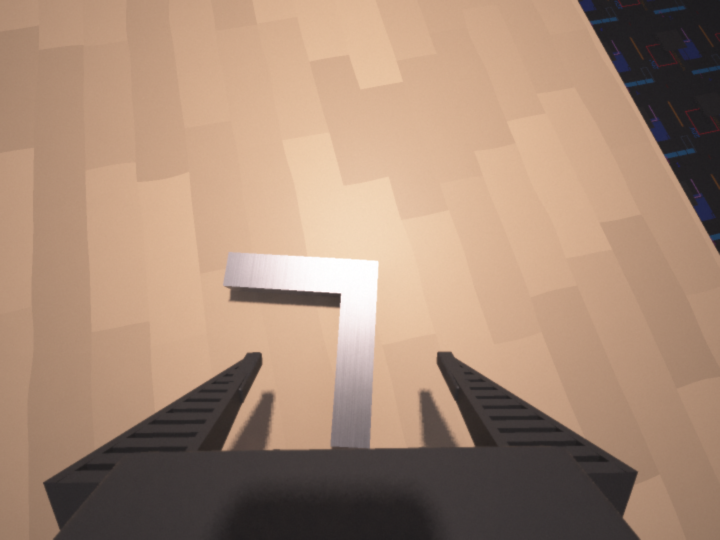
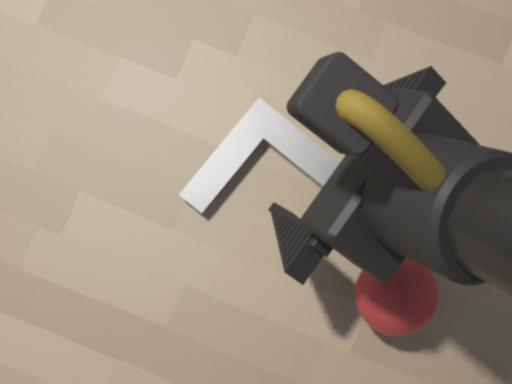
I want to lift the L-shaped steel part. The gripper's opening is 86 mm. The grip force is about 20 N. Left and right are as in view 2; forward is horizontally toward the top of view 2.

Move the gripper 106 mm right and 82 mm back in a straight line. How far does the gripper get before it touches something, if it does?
About 83 mm
